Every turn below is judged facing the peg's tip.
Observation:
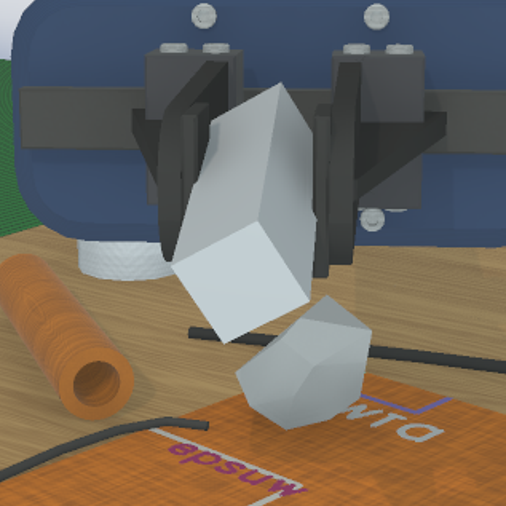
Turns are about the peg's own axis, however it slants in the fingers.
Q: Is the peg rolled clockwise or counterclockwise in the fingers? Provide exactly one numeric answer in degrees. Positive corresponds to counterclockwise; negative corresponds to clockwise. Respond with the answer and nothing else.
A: 30

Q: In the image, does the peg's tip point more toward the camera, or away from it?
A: toward
